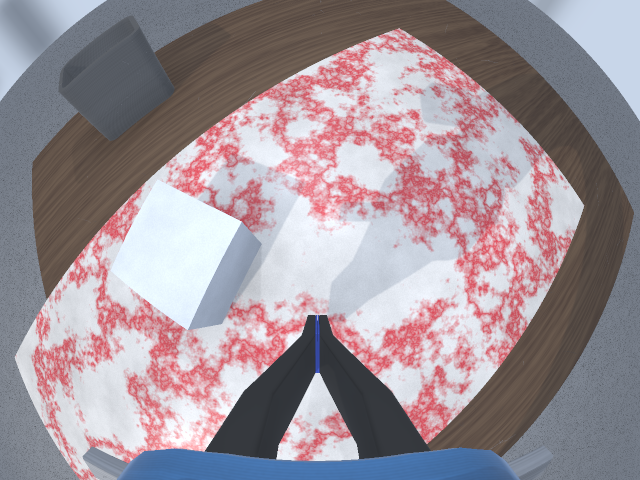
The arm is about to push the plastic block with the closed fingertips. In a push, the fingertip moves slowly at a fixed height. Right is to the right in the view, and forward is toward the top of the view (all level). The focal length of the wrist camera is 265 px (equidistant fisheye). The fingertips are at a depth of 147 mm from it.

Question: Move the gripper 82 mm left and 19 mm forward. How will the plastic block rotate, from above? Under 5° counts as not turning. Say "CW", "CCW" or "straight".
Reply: CW

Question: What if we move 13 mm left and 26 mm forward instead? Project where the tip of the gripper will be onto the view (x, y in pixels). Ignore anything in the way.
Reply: [294, 287]

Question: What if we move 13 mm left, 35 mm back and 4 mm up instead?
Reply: [295, 391]

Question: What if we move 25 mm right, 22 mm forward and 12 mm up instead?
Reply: [363, 294]
